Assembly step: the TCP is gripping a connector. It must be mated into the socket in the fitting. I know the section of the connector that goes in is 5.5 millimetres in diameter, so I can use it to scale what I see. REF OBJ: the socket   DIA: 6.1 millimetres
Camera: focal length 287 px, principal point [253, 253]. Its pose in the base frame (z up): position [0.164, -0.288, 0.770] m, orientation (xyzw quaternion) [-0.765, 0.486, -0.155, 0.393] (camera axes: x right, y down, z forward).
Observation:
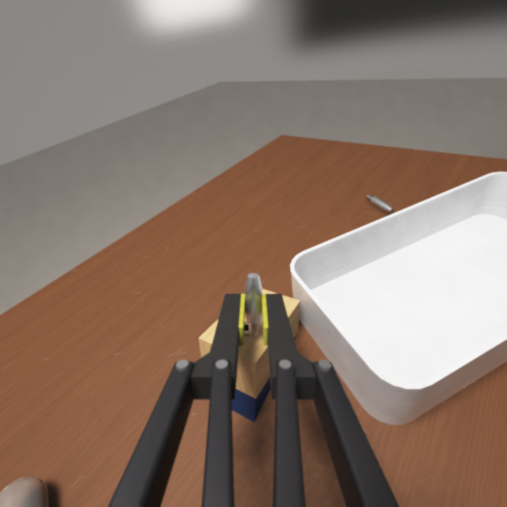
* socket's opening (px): [246, 327]
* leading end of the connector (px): [253, 334]
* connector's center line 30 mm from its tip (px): [253, 290]
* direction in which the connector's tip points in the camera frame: [0.00, 0.93, 0.37]
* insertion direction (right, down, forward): [0.01, 0.89, 0.45]
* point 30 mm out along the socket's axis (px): [245, 288]
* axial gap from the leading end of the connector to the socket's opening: 2.9 mm
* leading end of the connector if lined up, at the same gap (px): [246, 324]
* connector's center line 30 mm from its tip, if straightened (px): [252, 293]
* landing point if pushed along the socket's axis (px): [253, 338]

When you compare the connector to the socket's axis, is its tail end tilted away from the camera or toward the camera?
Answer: away

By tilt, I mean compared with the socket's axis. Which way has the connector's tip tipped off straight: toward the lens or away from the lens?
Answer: Toward the lens, by 5°.

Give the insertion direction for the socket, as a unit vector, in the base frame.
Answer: [-0.27, 0.00, -0.96]

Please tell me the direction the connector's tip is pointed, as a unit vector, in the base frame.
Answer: [-0.35, -0.04, -0.94]

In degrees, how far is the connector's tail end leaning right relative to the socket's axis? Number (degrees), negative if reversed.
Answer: 1

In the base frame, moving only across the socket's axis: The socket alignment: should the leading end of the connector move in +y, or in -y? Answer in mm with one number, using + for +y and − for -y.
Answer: 8.5

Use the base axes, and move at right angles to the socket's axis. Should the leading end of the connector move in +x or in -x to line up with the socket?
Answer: +x

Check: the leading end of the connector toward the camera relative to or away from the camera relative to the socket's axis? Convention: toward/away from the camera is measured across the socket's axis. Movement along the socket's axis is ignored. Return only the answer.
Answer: toward
